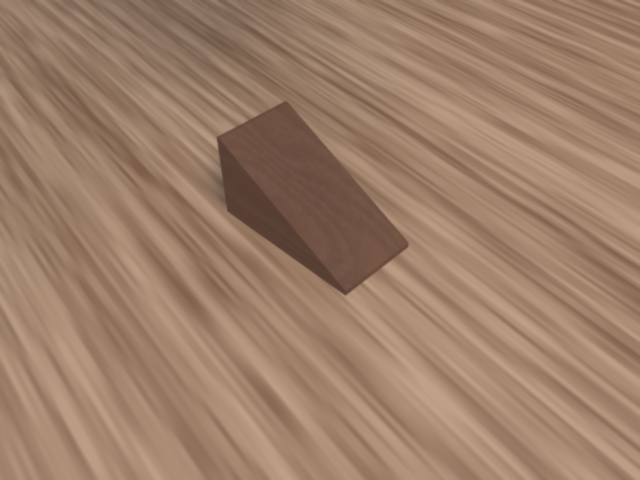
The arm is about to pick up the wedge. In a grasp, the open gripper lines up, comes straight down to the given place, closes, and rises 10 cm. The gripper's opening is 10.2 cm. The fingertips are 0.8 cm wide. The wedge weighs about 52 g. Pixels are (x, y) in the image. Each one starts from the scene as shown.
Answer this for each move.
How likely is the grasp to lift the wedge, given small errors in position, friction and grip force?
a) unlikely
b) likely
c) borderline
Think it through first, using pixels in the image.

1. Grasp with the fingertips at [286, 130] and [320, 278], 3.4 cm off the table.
Way in: a finger hits the wedge at [274, 110].
Answer: a

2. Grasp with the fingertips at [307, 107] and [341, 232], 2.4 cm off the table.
Way in: clear.
The fingers overlap it by 1.2 cm from their tips.
They meet a corner or a slope.
That's too steep for friction to hold.
Answer: a
